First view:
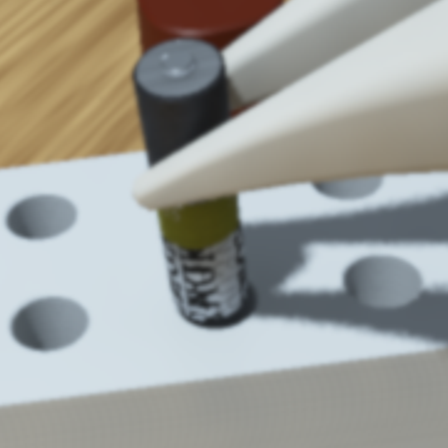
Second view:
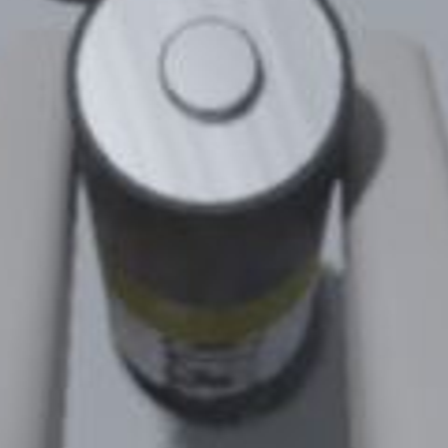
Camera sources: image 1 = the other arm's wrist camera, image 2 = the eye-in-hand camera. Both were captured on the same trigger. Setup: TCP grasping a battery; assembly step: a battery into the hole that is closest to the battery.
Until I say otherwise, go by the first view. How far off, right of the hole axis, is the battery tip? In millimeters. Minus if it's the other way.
-1
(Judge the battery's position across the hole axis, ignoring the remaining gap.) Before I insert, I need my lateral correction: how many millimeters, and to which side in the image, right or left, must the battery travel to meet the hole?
1 mm, right
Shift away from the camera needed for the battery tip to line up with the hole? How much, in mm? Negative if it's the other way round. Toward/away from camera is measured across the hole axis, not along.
1
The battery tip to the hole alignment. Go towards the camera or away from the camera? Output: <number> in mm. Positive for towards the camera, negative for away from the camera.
-1
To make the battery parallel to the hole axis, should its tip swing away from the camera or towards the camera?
towards
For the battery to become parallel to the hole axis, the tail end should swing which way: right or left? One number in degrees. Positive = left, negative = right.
-4
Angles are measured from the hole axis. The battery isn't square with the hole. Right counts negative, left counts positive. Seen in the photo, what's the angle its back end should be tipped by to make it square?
-4°
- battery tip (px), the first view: x=209, y=291
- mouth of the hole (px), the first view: x=216, y=300
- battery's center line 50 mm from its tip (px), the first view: x=178, y=67
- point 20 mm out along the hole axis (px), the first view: x=214, y=215
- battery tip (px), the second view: x=208, y=294
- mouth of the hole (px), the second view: x=220, y=317
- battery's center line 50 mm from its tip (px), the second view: x=209, y=72
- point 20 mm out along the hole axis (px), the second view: x=255, y=266
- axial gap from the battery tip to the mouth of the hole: 3 mm
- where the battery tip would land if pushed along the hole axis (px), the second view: x=204, y=301
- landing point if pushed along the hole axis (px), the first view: x=209, y=303
